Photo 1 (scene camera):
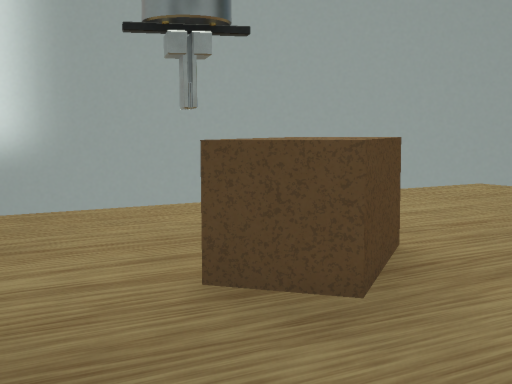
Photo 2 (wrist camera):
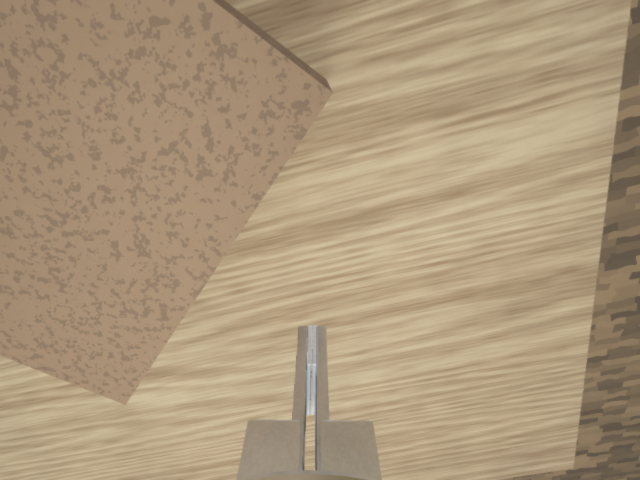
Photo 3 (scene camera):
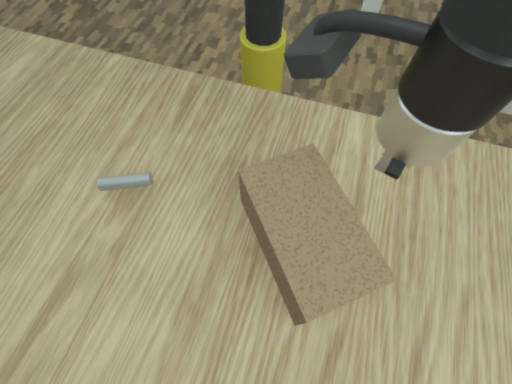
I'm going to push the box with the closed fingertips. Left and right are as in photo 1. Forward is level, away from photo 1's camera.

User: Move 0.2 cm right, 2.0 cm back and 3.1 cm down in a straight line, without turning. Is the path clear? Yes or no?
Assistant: Yes
